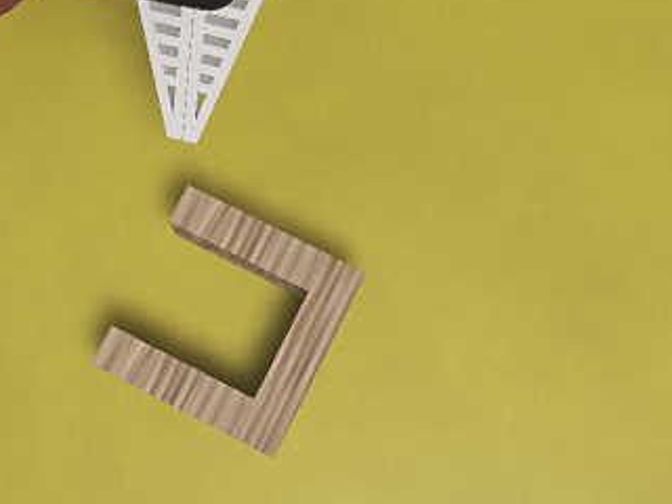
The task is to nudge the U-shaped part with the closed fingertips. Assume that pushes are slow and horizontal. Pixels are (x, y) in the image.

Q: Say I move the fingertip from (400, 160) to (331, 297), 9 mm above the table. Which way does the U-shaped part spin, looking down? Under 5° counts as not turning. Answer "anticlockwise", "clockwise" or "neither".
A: clockwise
